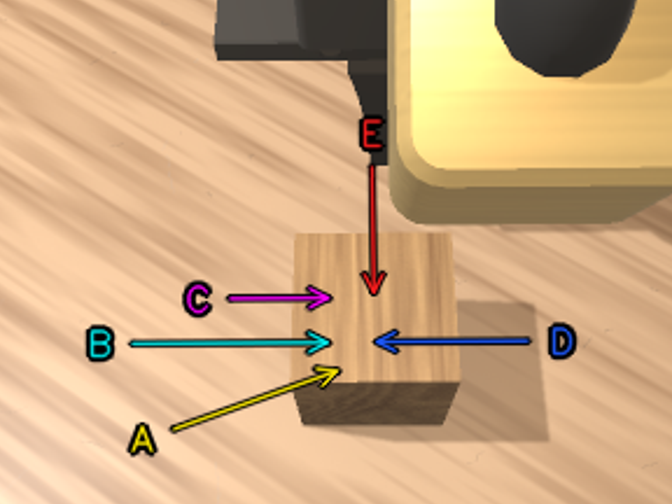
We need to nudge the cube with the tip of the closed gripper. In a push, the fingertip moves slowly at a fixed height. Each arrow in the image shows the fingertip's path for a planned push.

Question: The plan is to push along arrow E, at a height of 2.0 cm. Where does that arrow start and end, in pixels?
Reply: From (372, 166) to (373, 292)

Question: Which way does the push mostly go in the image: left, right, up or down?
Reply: down

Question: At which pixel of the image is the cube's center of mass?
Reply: (372, 334)

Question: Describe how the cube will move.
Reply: It slides along with almost no turn.
